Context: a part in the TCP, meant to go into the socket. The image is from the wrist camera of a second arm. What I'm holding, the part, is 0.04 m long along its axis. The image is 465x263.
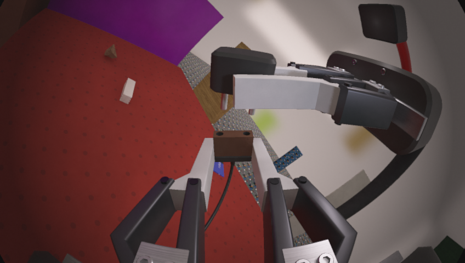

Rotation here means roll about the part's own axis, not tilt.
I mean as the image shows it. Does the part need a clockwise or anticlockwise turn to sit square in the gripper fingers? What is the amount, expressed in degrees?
16.3 degrees anticlockwise
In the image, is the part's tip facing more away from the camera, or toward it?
away
